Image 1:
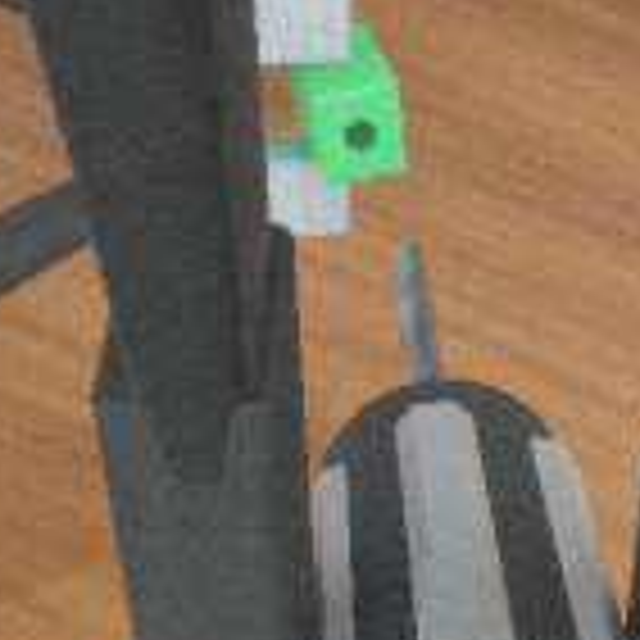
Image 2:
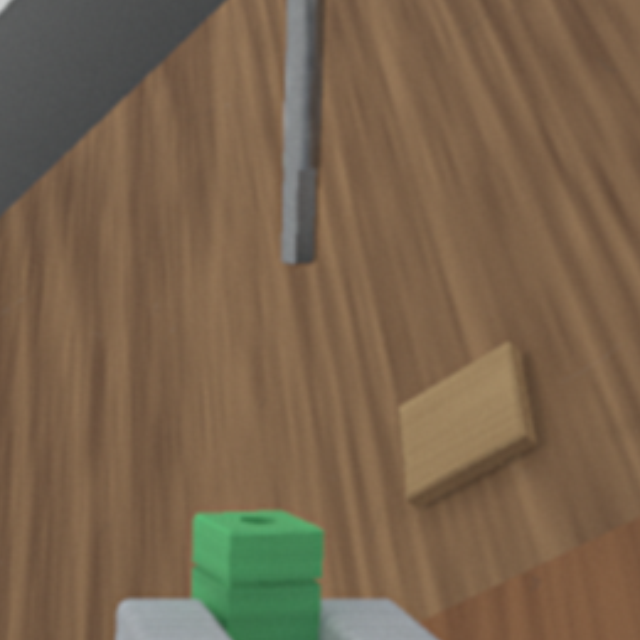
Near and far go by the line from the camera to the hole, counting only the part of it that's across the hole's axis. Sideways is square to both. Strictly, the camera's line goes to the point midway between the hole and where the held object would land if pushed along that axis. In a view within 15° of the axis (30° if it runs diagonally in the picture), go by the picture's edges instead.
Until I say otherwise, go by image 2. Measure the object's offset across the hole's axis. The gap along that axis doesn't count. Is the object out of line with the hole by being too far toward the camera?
No
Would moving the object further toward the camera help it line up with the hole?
Yes
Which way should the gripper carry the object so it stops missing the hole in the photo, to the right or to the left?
It should carry it to the left.
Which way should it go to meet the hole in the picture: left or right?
Left
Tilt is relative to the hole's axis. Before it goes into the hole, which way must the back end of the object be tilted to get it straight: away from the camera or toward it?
The back end must be tilted 8.0° away from the camera.
